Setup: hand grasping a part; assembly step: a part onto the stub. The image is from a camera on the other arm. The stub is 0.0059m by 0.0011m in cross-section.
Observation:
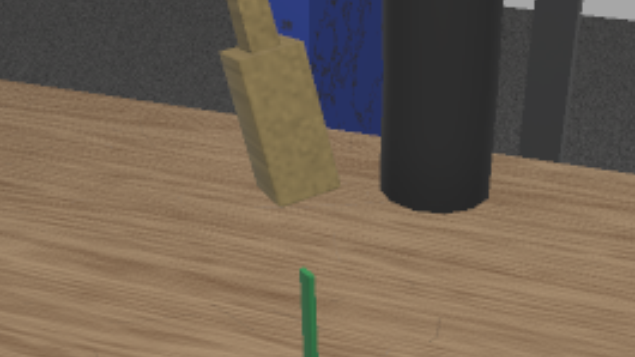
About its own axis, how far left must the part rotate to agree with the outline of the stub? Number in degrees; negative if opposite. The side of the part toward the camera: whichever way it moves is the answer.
-1

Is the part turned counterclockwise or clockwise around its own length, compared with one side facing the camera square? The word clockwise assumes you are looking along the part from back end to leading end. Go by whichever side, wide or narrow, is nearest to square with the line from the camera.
counterclockwise

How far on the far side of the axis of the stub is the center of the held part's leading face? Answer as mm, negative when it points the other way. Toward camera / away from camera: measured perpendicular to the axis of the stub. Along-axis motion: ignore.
-11.2

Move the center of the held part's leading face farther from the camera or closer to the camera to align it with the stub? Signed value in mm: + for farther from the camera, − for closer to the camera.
11.2

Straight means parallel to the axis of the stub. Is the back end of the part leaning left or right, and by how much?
Left, 12°

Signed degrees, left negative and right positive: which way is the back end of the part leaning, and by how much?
-12°

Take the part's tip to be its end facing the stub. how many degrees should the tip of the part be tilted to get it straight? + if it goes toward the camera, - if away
+5°

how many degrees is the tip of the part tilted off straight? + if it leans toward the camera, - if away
-5°

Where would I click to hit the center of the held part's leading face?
(298, 187)

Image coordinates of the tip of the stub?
(307, 272)

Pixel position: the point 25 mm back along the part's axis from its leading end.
(253, 25)

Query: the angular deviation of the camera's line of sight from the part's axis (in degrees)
74 deg

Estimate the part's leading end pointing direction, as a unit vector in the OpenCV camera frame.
[0.24, 0.93, 0.27]

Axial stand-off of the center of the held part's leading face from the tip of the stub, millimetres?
16.6 mm

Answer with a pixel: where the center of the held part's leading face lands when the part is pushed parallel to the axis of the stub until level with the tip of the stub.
(303, 293)

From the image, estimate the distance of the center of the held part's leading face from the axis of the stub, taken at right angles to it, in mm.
11.3 mm
